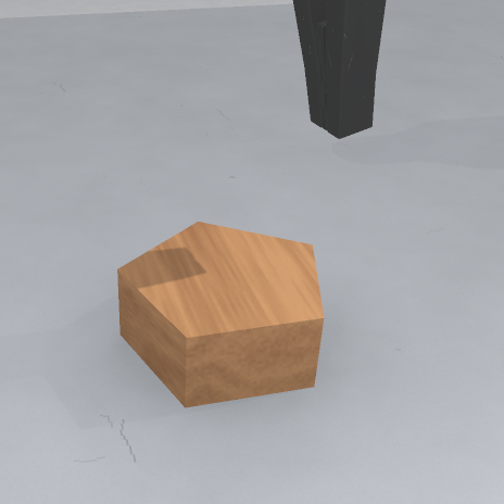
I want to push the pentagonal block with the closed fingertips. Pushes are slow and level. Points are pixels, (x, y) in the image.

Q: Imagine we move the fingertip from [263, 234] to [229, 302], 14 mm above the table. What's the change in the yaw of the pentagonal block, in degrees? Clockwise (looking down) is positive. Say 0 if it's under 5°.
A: 0
